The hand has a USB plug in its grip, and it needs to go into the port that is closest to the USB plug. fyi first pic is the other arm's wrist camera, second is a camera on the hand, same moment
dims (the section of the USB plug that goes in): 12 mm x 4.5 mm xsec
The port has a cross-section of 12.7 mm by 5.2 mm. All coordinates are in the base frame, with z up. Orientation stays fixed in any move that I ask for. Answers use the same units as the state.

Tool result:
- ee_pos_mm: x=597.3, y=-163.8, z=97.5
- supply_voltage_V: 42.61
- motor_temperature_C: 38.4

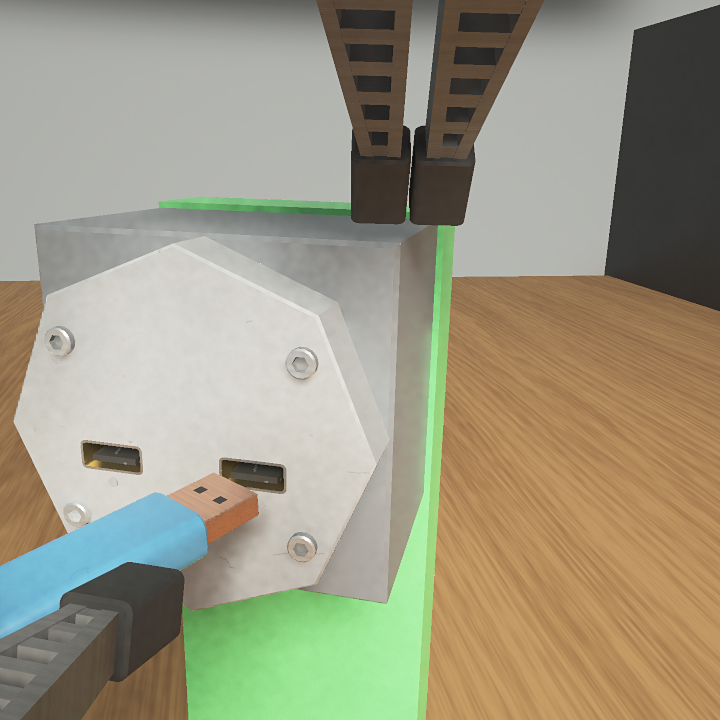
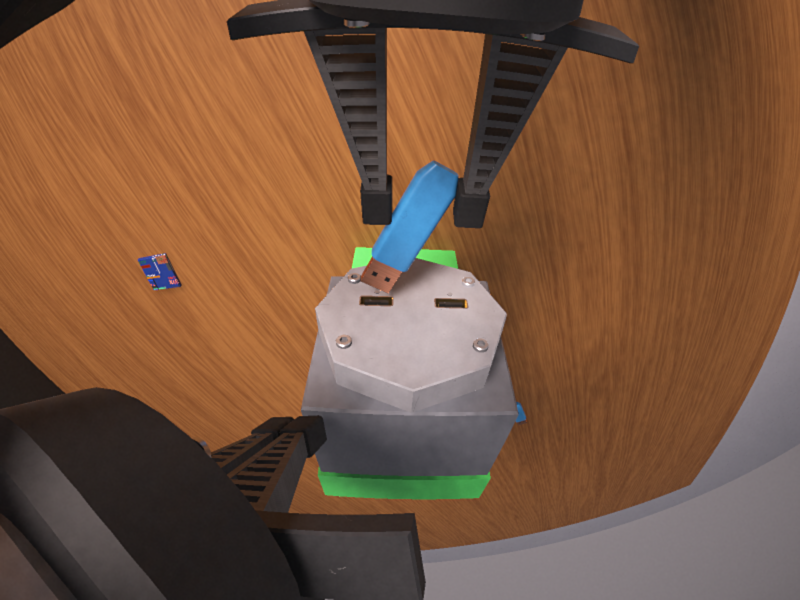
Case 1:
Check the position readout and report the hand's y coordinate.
-163.8
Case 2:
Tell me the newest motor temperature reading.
38.4 C
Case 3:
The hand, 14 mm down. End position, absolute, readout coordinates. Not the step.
x=597.3, y=-163.8, z=83.5
